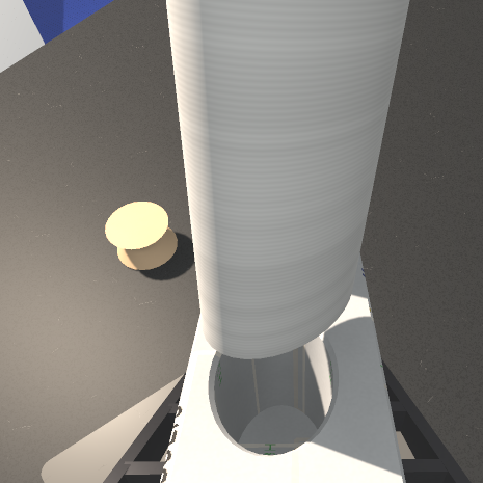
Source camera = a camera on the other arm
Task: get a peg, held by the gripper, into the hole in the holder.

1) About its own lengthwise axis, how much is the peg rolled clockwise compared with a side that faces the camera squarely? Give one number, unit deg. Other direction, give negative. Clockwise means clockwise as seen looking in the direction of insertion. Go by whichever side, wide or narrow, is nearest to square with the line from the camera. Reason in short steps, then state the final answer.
Across its leading end, its midline runs from x=238, y=281 to x=330, y=321
Square to the camera, that would run from x=228, y=297 to x=336, y=304
So it's rolled about 30° clockwise
So: 30
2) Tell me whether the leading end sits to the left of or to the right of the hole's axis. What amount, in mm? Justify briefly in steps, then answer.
Leading end at x=282, y=300, hole at x=274, y=371
Gap along the axis ≈ 12.8 mm
Pushed straight in, it lands at x=284, y=350
Its miss has a component of 11.5 px right
Scale that way ≈ 4.91 px/mm
Offset = 11.5 / 4.91 = 2.3 mm
So: right, 2.3 mm
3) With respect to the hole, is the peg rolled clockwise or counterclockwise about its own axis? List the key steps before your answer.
Across its leading end, its midline runs from x=238, y=281 to x=330, y=321
Matched to the hole, that would run from x=228, y=297 to x=336, y=303
So it's rolled about 31° clockwise
So: clockwise
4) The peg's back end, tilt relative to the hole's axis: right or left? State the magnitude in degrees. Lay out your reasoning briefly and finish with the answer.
Leading end at x=282, y=300
30 mm back along its center line: x=293, y=127
If it were straight, that would be at x=276, y=126
The difference has a component of 16.6 px right
At about 7.2 px/mm, that's 16.6 / 7.2 = 2.3 mm
Its back end leans asin(2.3 / 30) = 4° that way, so its leading end points left
So: right, 4 degrees
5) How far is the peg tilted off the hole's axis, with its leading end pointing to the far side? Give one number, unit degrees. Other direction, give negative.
1
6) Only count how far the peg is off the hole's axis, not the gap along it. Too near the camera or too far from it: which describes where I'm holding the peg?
Too far from it.
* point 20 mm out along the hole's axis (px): x=268, y=287
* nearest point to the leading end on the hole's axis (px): x=270, y=321
